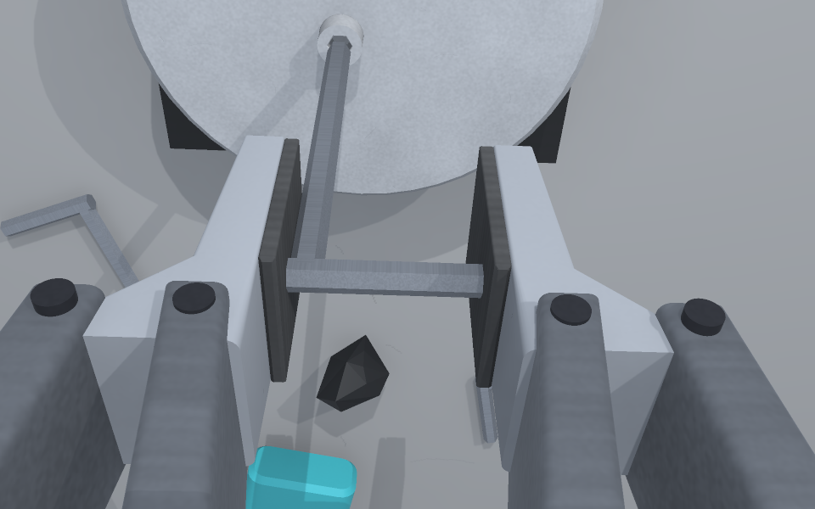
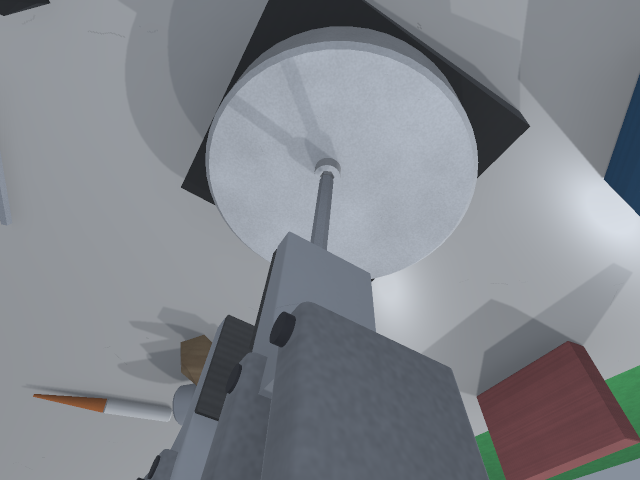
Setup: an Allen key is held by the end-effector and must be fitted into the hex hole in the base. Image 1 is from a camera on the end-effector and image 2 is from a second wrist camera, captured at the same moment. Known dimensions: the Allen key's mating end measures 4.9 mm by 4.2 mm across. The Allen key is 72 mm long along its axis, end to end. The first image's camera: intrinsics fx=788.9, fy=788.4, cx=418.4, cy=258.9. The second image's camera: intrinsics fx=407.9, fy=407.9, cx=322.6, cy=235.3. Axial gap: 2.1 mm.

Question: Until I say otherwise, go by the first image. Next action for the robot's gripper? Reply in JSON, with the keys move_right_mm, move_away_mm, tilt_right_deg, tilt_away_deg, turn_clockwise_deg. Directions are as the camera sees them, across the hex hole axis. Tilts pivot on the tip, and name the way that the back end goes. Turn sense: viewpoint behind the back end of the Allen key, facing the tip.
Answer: {"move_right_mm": 0.0, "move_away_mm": 0.0, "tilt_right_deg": 0, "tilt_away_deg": 0, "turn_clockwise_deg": 0}
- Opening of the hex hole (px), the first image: (339, 46)
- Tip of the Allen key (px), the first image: (339, 50)
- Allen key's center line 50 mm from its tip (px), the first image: (318, 191)
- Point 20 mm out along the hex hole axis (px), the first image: (332, 93)
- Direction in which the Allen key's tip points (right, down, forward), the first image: [-0.01, -0.65, 0.76]
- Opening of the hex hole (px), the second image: (327, 176)
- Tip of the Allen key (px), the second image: (326, 179)
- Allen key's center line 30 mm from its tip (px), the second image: (320, 232)
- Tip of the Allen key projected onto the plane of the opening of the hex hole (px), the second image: (327, 177)
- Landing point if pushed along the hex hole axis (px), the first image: (339, 46)

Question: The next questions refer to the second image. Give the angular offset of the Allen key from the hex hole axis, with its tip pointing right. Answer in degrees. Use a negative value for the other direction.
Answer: 0
